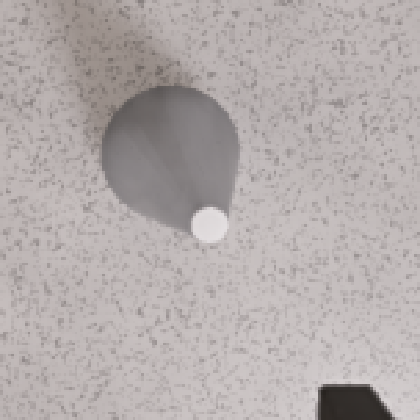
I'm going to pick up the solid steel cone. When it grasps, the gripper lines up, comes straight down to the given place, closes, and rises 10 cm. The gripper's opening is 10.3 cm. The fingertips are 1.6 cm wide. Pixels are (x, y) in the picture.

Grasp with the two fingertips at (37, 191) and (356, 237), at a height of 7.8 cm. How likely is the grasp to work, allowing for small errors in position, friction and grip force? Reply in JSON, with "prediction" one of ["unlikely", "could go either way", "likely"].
{"prediction": "could go either way"}
